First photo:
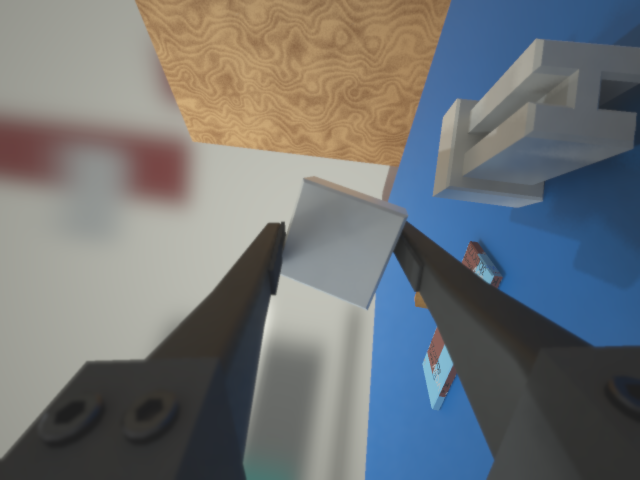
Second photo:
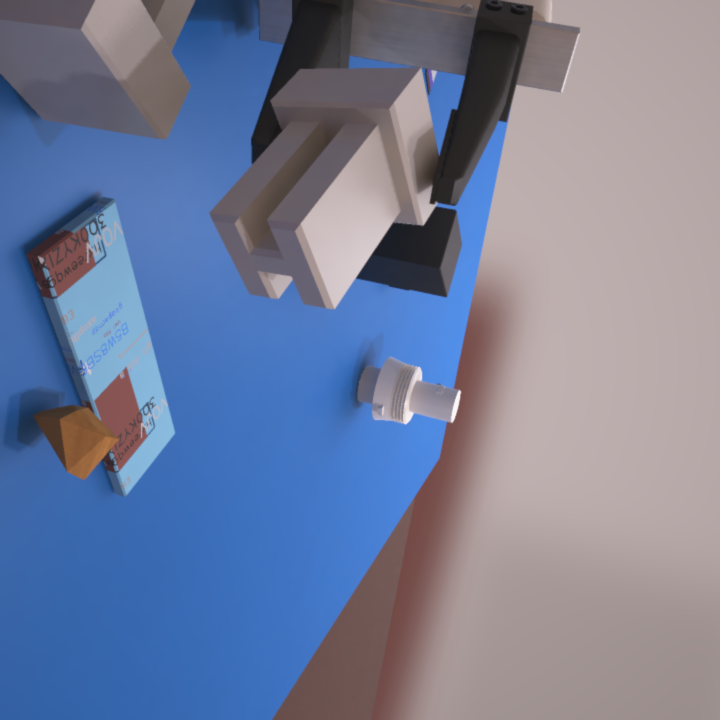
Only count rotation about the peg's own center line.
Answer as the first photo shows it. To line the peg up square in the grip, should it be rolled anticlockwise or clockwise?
anticlockwise
